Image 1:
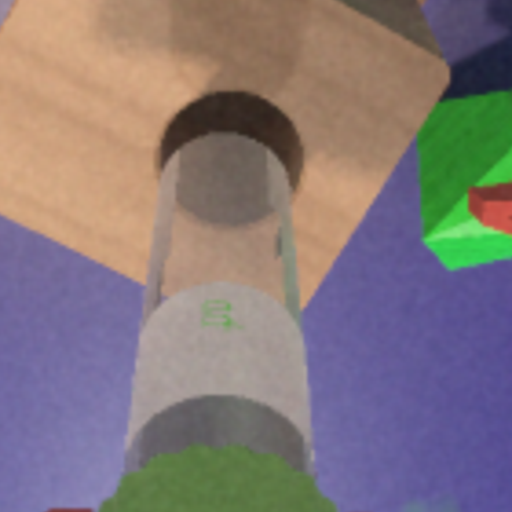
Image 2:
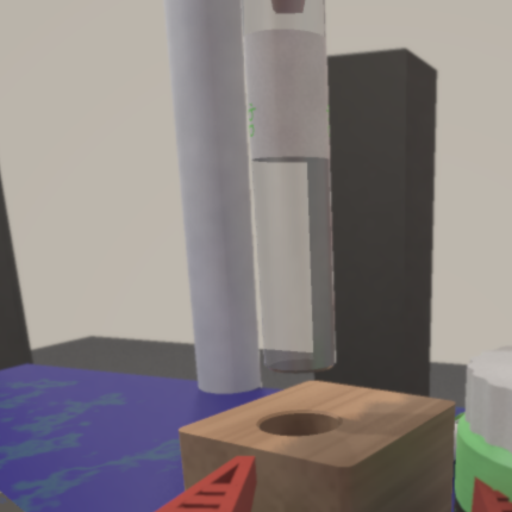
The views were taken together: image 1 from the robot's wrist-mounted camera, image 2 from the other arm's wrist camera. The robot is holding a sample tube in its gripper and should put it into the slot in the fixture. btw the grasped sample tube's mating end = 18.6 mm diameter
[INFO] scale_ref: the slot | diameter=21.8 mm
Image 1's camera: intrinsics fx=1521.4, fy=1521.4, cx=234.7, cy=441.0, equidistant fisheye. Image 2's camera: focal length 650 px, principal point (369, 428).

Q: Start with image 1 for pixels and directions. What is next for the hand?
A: It's lined up and straight, so guide it straight in.
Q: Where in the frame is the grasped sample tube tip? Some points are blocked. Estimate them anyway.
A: (224, 192)
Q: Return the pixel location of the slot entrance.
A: (231, 161)
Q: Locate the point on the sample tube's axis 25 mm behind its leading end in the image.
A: (222, 265)
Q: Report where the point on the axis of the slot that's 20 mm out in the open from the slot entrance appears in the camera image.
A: (230, 209)
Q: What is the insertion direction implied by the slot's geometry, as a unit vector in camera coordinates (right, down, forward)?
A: [0.00, -0.50, 0.86]
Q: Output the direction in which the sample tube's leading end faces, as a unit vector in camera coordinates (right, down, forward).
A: [0.00, -0.51, 0.86]
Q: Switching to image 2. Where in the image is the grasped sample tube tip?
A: (300, 366)
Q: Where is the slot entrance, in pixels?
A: (299, 422)
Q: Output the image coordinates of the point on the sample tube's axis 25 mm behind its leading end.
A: (296, 268)
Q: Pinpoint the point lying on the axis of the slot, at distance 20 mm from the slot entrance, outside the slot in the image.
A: (296, 348)
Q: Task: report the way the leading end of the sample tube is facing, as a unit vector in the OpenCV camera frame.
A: [0.01, 0.95, 0.32]
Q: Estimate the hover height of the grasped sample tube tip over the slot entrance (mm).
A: 15
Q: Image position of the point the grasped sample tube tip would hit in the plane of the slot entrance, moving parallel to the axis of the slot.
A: (302, 421)
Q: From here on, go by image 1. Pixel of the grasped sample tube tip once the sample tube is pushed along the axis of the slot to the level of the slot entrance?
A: (225, 156)
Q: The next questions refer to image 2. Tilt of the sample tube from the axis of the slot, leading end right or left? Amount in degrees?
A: 0°
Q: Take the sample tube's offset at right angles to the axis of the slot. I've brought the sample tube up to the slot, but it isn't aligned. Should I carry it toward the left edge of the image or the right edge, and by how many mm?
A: The left edge, 1 mm
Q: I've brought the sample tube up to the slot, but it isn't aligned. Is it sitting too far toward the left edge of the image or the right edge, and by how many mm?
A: The right edge, 1 mm
